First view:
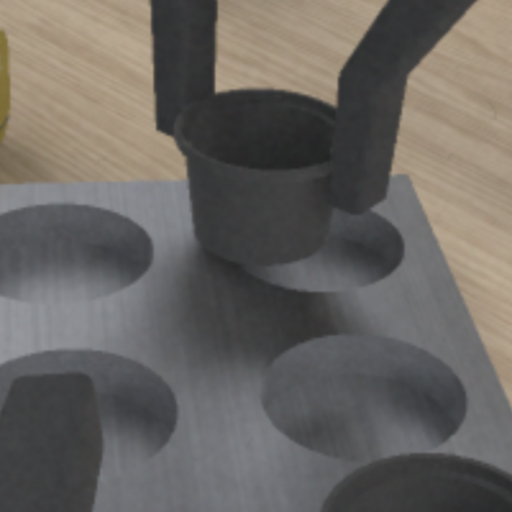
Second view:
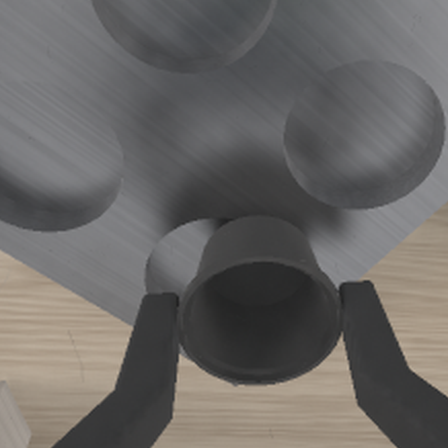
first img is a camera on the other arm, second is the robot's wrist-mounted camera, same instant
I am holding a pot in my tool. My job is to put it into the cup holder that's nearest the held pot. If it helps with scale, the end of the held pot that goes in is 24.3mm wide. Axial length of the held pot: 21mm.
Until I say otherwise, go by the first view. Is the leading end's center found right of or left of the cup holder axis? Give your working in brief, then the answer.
Leading end at [261, 229], cup holder at [315, 241]
Gap along the axis ≈ 1.4 mm
Pushed straight in, it lands at [260, 235]
Its miss has a component of 55.4 px left
Scale that way ≈ 5.51 px/mm
Offset = 55.4 / 5.51 = 10.1 mm
Final answer: left
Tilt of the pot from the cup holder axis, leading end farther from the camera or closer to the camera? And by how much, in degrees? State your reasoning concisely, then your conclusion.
Leading end at [261, 229]
20 mm back along its center line: [266, 132]
If it were straight, that would be at [266, 132]
The difference has a component of 0.0 px farther from the camera
At about 2.65 px/mm, that's 0.0 / 2.65 = 0.0 mm
Its rear end leans asin(0.0 / 20) = 0° that way
Final answer: 0 degrees
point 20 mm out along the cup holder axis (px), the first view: [323, 145]
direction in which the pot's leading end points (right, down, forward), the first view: [-0.12, 0.87, 0.49]
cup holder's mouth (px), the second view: [219, 280]
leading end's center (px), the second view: [257, 263]
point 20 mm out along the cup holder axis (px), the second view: [217, 341]
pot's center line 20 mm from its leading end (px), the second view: [260, 322]
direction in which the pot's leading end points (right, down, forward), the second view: [-0.09, -0.51, 0.85]
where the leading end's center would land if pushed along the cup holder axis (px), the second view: [257, 259]
